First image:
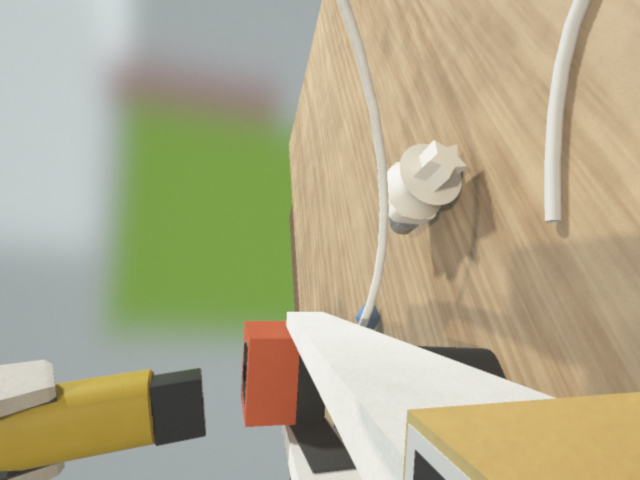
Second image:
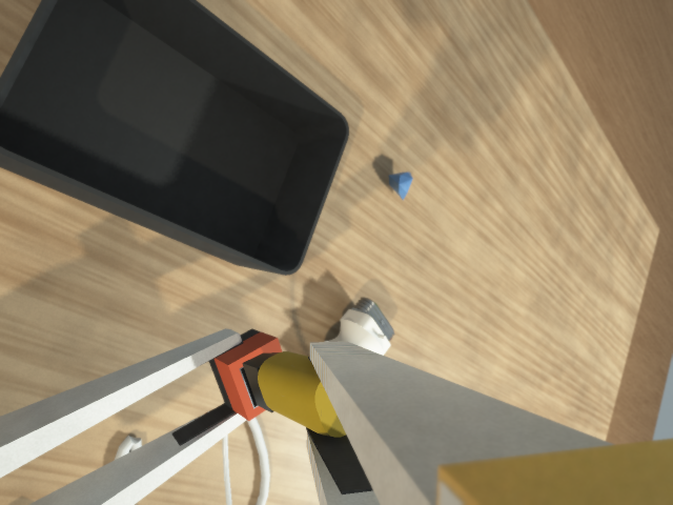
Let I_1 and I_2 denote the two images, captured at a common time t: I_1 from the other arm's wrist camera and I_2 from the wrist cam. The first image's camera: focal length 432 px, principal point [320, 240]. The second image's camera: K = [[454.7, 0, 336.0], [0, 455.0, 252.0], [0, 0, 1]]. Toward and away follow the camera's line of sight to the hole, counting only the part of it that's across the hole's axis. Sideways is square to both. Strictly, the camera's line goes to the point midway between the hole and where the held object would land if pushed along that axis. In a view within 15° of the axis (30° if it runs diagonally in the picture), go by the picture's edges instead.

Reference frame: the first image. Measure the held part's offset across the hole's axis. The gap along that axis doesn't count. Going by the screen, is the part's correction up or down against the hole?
The correction is up on the screen.
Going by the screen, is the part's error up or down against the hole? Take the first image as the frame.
The error is down on the screen.
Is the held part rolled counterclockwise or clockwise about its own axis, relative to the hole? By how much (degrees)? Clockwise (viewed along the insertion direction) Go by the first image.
3° clockwise
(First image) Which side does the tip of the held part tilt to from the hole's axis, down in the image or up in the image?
Up
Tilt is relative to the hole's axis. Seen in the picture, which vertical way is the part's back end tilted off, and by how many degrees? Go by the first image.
Down, 8°
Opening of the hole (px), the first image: [244, 369]
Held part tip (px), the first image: [203, 396]
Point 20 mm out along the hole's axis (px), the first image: [178, 371]
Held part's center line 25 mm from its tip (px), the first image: [113, 412]
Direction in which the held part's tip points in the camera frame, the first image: [0.96, -0.08, 0.27]
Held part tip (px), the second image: [266, 375]
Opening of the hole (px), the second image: [263, 378]
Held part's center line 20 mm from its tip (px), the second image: [289, 383]
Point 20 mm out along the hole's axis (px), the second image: [288, 391]
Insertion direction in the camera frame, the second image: [-0.61, -0.03, 0.79]
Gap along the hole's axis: 12 mm
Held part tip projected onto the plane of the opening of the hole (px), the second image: [251, 367]
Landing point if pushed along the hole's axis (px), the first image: [244, 395]
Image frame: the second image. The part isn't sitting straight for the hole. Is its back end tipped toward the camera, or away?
Toward
